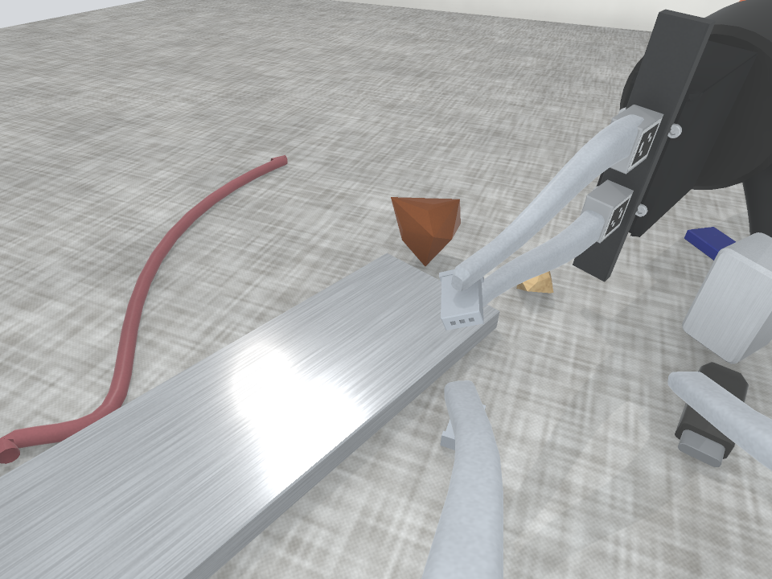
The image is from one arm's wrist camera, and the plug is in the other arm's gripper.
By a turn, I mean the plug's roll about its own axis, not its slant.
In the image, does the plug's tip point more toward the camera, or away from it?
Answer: toward
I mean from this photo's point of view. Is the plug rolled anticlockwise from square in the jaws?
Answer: yes
